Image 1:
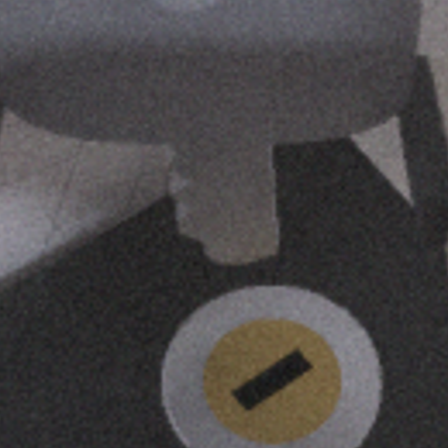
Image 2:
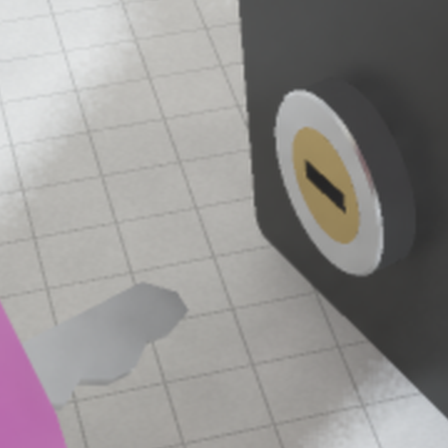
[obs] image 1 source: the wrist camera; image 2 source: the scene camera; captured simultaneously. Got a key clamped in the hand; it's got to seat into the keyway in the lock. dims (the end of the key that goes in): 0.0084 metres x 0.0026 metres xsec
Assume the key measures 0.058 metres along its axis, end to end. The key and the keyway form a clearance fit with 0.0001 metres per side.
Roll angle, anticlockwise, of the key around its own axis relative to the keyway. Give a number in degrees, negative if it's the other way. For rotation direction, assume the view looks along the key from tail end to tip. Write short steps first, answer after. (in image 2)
Across its tip, its midline runs from (174, 295) to (185, 314)
Matched to the keyway, that would run from (173, 299) to (186, 310)
So it's rolled about 37° clockwise
Answer: -37
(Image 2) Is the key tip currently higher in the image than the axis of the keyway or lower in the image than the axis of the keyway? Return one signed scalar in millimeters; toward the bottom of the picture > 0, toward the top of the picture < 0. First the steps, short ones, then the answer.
Tip at (180, 304), keyway at (325, 185)
Gap along the axis ≈ 19.9 mm
Pushed straight in, it lands at (325, 242)
Its miss has a component of 52.7 px toward the bottom of the picture
Scale that way ≈ 8.53 px/mm
Offset = 52.7 / 8.53 = 6.2 mm
Answer: 6.2
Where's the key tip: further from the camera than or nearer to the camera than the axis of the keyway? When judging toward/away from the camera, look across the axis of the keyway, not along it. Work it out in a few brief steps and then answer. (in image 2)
Image 2: tip at (180, 304), keyway at (325, 185)
Image 1: tip at (232, 250), keyway at (272, 380)
Let g be the gap along the axis, d the offset away from image 2's camera, and s the offset downward in image 2
s ≈ 6.2 mm
In image 2 it looks 20.7 mm out along the axis: 0.91 g + 0.41 d - 0.01 s = 20.7
In image 1 it looks 11.3 mm out along the axis: 0.28 g + 0.96 d - 0.02 s = 11.3
Solving: g = 20.1 mm, d = 6.0 mm
Answer: further
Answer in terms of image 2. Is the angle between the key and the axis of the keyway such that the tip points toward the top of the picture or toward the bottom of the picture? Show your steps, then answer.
Tip at (180, 304)
10 mm back along its center line: (107, 343)
If it were straight, that would be at (102, 337)
The difference has a component of 6.5 px toward the bottom of the picture
At about 8.92 px/mm, that's 6.5 / 8.92 = 0.7 mm
Its tail end leans asin(0.7 / 10) = 4° that way, so its tip points toward the top of the picture
Answer: up
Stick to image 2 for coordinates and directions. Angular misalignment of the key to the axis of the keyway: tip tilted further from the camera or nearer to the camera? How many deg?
further, 4 degrees
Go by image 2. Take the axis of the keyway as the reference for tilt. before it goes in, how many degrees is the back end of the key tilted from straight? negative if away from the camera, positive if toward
+4°
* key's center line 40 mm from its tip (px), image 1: (201, 64)
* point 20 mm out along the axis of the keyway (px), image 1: (286, 323)
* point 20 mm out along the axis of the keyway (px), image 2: (174, 247)
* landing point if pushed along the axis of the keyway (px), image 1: (226, 316)
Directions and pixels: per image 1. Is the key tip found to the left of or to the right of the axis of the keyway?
left
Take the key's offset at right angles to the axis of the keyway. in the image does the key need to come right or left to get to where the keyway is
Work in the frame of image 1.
right
